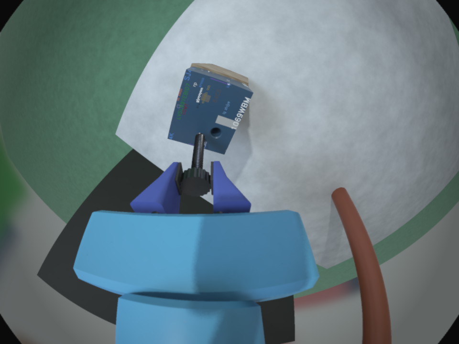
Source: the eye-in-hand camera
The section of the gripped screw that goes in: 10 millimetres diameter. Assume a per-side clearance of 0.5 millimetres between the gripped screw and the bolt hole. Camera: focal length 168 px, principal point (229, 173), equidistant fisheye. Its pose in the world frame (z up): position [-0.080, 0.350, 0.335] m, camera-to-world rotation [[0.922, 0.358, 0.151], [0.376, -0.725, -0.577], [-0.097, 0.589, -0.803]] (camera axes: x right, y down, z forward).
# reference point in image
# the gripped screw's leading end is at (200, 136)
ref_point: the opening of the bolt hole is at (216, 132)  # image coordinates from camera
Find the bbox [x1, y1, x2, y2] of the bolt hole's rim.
[210, 128, 221, 137]
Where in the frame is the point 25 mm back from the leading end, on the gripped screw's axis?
(198, 151)
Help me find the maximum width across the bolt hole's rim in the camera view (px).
10
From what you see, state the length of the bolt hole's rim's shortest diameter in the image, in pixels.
9
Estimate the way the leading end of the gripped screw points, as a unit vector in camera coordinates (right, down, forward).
[-0.08, -0.72, 0.69]
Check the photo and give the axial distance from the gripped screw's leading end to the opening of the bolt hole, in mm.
6
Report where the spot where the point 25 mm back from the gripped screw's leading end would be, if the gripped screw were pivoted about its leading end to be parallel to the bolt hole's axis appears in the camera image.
(197, 149)
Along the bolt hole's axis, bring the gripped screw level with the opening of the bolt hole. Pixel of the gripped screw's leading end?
(200, 133)
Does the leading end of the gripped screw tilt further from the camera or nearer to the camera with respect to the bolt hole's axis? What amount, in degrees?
6.3° nearer
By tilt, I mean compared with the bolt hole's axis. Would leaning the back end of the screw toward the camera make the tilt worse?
No
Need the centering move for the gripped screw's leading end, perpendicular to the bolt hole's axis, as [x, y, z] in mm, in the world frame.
[15.0, 6.4, -2.8]
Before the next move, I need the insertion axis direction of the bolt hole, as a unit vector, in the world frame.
[-0.18, 0.00, -0.98]
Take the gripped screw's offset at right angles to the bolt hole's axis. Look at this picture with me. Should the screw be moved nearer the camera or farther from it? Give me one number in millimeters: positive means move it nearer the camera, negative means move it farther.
+3 mm
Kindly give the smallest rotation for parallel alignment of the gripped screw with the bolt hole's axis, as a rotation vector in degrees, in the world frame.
[-6, -3, 1]
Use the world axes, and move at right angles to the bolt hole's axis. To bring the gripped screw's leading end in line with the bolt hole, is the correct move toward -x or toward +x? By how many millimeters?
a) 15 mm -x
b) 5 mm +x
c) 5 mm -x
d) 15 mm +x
d
